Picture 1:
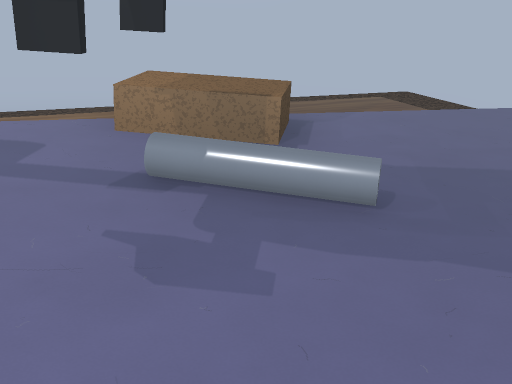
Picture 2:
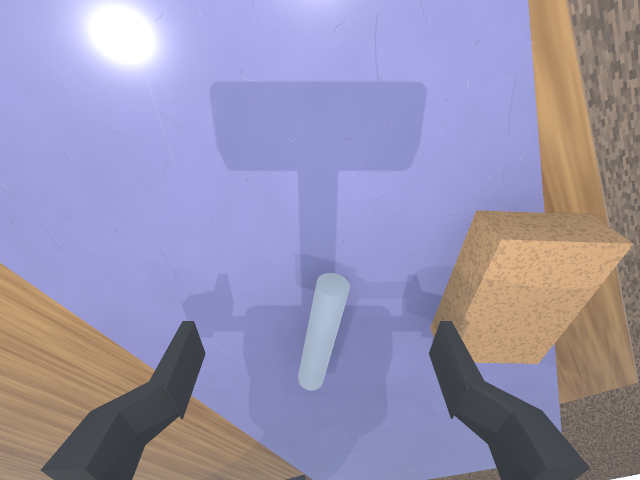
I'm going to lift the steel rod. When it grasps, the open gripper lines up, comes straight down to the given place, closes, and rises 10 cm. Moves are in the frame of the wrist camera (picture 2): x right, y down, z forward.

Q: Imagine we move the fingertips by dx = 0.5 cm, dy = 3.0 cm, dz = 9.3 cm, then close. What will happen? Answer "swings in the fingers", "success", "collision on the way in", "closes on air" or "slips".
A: success

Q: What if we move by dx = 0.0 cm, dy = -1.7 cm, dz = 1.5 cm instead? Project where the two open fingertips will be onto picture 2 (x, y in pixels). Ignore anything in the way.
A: [212, 294] and [422, 294]

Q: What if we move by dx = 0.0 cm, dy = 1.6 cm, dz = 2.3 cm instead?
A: [218, 354] and [417, 354]

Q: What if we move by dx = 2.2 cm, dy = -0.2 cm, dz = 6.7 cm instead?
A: [273, 301] and [428, 301]

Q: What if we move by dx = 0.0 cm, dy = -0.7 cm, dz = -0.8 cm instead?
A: [192, 328] and [441, 328]

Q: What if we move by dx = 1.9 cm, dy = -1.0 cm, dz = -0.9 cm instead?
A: [236, 321] and [487, 321]

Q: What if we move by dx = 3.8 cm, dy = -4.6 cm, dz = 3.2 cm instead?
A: [291, 235] and [479, 235]

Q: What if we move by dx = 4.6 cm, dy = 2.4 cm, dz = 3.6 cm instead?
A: [307, 360] and [491, 360]
